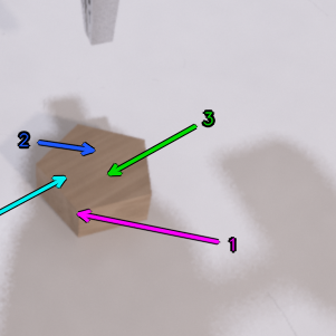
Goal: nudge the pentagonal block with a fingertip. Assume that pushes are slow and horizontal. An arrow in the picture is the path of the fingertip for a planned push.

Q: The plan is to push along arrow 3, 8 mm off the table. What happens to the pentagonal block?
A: It slides along with almost no turn.
